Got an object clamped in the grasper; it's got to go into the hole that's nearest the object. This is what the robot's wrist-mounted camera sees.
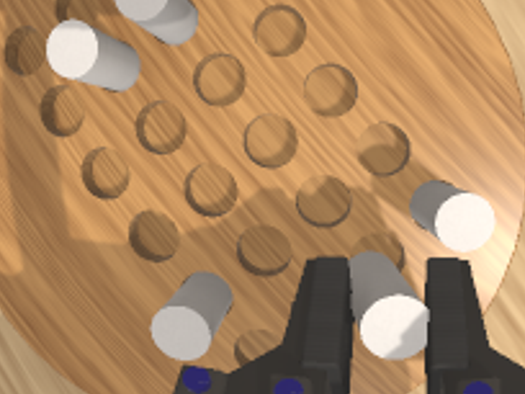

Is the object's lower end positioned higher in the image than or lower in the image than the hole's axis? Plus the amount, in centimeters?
lower, 0.2 cm
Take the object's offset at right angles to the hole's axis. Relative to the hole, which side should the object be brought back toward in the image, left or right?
Right
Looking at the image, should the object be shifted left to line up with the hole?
No
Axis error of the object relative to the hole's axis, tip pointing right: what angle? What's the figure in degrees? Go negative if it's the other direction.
-2
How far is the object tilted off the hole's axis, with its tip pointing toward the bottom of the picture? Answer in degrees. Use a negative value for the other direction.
-1
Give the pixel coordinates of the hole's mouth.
[378, 258]
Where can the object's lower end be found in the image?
[369, 276]
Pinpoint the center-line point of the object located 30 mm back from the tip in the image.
[389, 313]
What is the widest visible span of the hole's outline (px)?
55 px
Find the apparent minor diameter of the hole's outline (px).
51 px
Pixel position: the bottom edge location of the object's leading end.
[369, 300]
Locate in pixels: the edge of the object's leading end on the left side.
[342, 276]
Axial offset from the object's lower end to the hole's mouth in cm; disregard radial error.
Can't tell exactly when looking along the axis: about 0 to 1.6 cm. A look from the side would settle it.
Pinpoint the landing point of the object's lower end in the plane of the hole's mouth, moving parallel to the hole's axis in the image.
[366, 267]
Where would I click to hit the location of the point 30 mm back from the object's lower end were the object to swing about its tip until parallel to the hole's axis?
[384, 312]
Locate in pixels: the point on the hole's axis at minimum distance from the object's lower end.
[382, 267]
